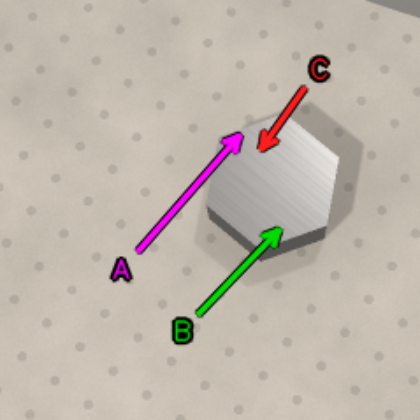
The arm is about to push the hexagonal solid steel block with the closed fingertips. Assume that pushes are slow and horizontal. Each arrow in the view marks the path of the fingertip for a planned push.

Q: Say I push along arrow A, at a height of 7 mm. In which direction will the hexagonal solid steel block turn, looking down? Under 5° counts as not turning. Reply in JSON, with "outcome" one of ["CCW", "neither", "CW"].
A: {"outcome": "CW"}
